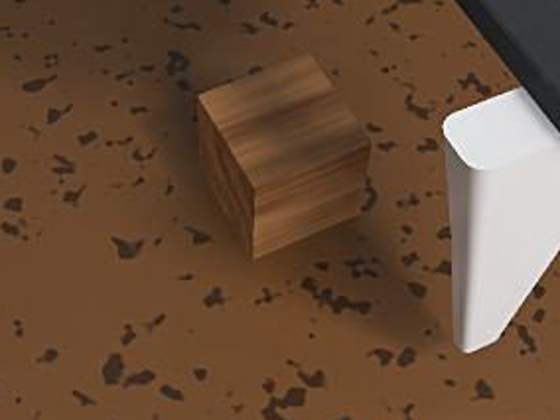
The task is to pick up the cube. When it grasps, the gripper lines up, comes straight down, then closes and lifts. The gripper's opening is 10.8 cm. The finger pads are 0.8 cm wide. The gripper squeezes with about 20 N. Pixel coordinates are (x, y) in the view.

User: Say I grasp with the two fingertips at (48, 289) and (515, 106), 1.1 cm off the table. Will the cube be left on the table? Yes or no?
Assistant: No
